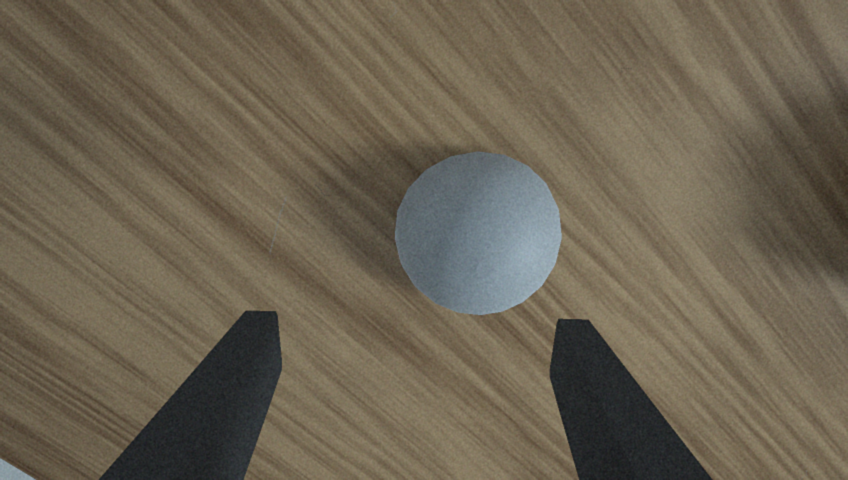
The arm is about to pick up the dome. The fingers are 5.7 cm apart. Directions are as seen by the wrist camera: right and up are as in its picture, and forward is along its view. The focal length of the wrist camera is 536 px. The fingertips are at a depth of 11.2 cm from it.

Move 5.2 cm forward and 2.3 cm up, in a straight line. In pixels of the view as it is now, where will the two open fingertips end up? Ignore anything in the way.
(326, 233) and (513, 238)

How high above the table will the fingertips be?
0.6 cm

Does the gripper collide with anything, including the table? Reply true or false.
true
